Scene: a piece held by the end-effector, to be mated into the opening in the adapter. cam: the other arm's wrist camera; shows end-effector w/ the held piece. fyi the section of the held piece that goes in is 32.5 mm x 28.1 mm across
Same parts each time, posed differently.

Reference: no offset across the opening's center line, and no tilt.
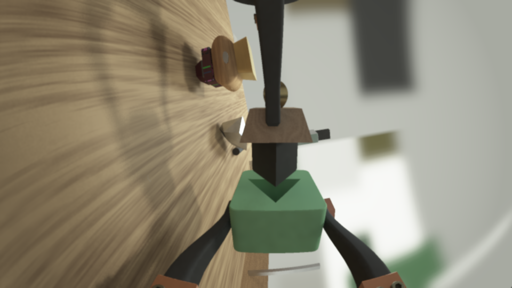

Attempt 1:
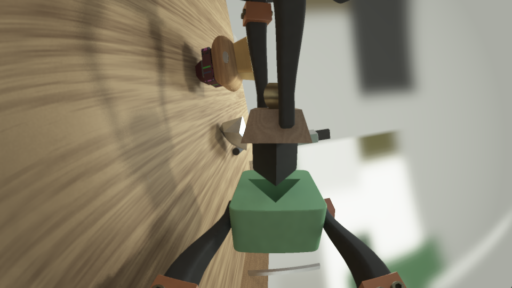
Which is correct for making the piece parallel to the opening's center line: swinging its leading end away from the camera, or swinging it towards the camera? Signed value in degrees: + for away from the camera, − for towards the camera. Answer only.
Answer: -1
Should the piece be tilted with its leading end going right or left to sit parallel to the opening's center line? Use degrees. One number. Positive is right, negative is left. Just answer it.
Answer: 0
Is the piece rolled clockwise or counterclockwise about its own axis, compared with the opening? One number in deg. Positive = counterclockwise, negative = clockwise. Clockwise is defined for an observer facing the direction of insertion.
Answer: 0

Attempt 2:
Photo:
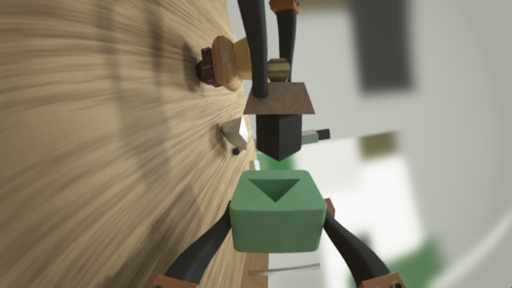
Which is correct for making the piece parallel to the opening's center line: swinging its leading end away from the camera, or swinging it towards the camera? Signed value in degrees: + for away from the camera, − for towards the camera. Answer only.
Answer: 0
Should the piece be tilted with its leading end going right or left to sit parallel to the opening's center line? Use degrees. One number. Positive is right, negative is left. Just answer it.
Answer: 0
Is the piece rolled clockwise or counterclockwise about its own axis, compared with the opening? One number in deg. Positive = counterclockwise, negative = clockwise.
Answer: -3

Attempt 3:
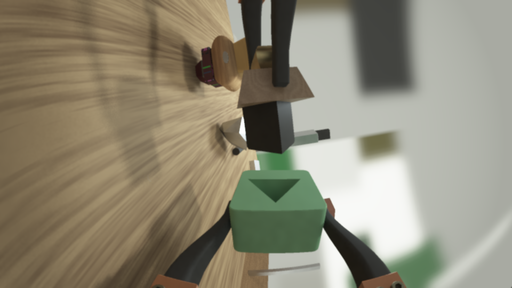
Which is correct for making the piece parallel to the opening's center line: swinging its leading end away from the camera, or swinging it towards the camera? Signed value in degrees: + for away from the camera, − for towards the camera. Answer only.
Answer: 3
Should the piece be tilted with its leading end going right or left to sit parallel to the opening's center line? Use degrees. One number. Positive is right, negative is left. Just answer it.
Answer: -6
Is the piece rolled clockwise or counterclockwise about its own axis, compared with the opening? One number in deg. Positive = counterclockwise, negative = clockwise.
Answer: 11

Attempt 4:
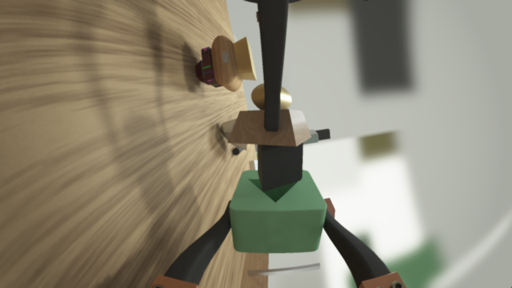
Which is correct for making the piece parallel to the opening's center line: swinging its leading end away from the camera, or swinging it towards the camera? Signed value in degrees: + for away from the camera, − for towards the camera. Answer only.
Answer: 4
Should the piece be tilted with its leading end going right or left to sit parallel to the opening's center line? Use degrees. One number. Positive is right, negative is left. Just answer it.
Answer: 0
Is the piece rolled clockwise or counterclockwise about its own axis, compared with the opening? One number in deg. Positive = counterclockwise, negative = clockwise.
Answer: -22

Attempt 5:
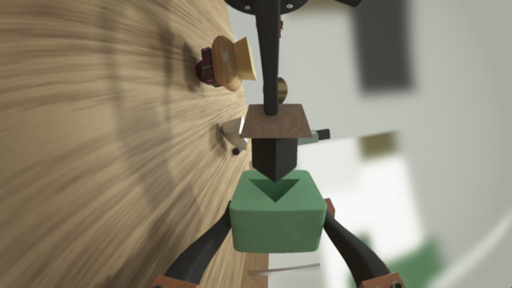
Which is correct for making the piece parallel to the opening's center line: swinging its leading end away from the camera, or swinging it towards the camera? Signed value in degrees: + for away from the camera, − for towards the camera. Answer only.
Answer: 0
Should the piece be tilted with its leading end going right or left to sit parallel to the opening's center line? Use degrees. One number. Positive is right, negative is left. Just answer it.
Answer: 0
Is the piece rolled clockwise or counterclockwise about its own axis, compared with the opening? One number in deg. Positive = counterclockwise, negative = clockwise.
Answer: 0

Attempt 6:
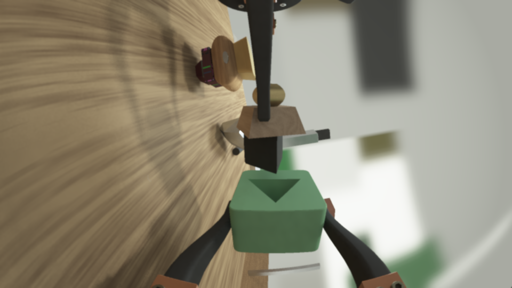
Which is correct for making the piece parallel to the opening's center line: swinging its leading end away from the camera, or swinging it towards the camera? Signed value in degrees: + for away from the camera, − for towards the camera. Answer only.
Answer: -2
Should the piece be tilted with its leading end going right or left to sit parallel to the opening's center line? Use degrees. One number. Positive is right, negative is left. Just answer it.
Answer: 0
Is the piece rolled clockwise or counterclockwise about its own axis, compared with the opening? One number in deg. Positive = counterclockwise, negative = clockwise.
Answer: 20
